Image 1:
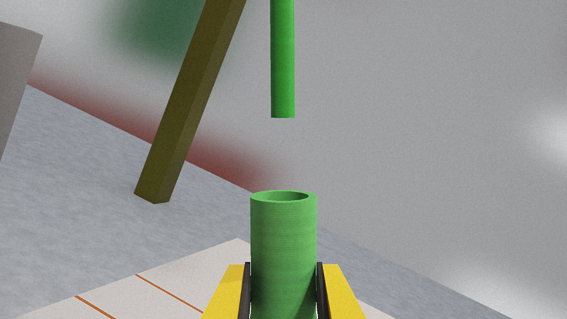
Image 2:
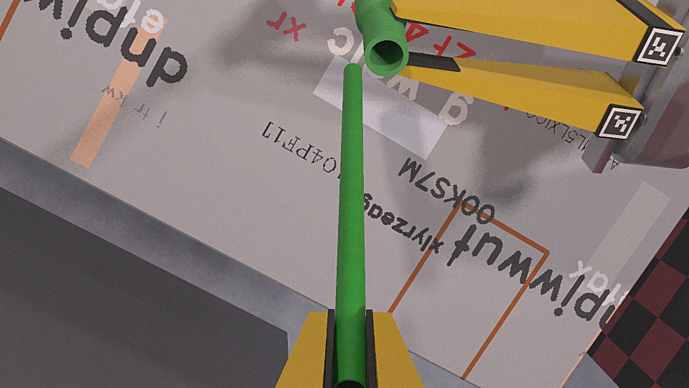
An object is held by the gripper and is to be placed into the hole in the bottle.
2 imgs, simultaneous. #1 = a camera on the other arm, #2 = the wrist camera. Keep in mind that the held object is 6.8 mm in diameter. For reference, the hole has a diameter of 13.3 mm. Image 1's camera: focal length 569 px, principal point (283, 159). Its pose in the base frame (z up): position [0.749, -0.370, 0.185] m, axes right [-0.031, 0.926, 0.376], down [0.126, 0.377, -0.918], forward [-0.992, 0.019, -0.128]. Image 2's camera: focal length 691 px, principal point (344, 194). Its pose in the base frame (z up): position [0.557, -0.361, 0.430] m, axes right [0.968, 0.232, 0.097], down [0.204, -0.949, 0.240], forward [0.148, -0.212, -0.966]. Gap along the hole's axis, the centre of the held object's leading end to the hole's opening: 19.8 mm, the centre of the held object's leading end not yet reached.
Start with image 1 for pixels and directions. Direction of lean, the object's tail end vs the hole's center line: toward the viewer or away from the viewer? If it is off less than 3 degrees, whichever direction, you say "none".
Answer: none
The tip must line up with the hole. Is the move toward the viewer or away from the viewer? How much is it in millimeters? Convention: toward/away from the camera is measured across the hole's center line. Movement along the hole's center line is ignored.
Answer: toward, 13.7 mm
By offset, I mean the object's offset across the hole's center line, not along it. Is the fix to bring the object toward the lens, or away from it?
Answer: Toward the lens, 13.7 mm.
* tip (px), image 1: (282, 117)
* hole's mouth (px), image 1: (283, 195)
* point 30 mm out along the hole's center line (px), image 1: (283, 80)
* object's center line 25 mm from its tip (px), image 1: (282, 27)
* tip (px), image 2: (352, 71)
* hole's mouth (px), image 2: (386, 56)
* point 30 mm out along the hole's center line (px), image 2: (390, 91)
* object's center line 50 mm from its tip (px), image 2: (352, 142)
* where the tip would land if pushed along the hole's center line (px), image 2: (352, 49)
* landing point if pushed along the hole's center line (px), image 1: (282, 186)
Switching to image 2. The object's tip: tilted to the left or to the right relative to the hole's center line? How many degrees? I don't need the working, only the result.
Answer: right, 1.0 degrees
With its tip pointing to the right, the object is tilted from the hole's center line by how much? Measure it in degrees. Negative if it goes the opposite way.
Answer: +1.0
